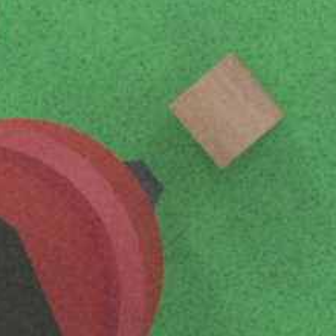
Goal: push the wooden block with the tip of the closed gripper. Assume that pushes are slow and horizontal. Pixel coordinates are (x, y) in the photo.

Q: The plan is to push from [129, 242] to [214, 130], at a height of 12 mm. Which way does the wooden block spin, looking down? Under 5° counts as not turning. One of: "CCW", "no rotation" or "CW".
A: no rotation
